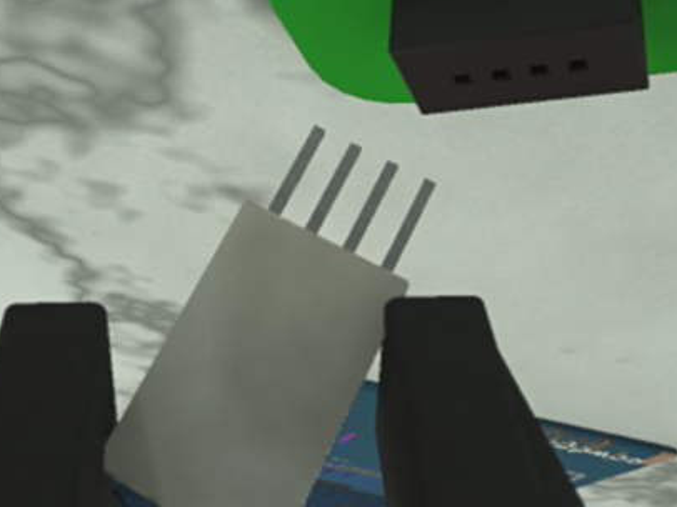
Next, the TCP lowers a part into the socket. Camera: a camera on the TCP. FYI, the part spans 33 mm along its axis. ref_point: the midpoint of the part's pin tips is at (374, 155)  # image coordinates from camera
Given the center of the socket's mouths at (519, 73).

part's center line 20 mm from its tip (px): (263, 365)
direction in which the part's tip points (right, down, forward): [0.47, -0.82, 0.34]
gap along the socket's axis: 11 mm
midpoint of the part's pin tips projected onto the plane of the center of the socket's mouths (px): (381, 55)
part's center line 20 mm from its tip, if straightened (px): (357, 385)
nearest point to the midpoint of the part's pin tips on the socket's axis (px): (520, 174)
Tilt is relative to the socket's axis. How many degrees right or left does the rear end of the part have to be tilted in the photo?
23° right.
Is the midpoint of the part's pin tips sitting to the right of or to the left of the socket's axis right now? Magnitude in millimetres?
12 mm left
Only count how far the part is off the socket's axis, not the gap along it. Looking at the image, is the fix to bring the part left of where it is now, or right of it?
The fix is to bring it right.
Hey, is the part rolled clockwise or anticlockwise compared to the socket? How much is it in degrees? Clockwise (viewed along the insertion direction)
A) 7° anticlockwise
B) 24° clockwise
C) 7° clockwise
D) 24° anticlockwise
B
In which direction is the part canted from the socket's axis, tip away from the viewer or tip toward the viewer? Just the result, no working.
toward
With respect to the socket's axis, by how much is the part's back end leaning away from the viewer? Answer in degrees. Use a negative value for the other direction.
7
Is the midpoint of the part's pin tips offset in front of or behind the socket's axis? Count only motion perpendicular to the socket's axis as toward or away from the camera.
in front
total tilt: 23°
